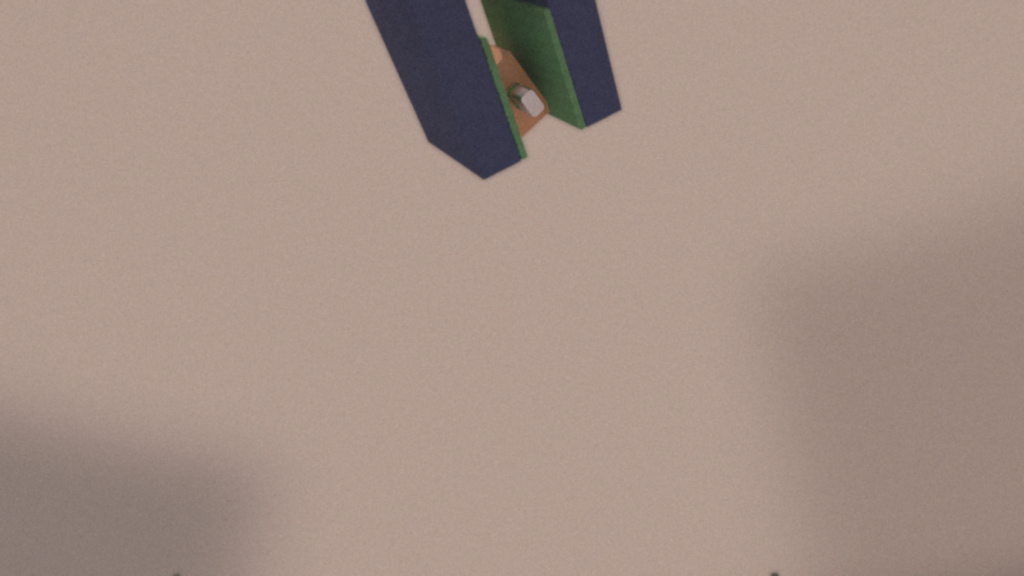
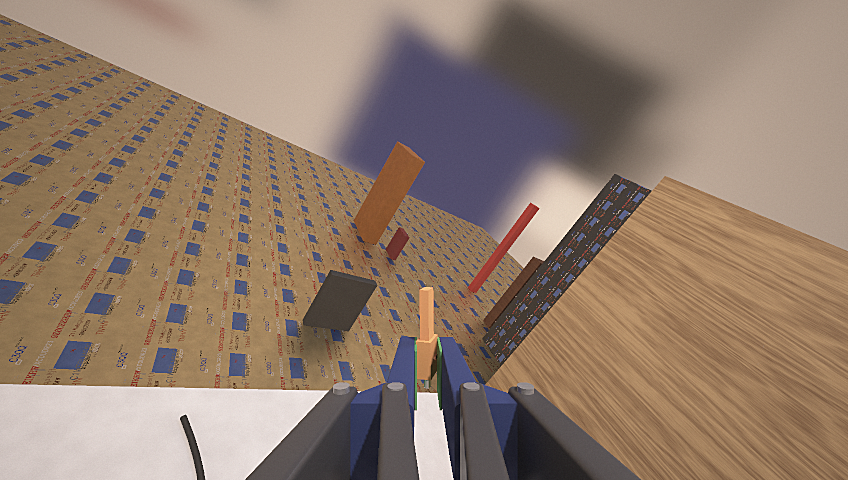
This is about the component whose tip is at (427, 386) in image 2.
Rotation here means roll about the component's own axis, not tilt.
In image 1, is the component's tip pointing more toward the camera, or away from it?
Toward
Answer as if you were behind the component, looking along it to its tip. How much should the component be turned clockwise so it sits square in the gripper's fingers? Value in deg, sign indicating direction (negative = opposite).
-18
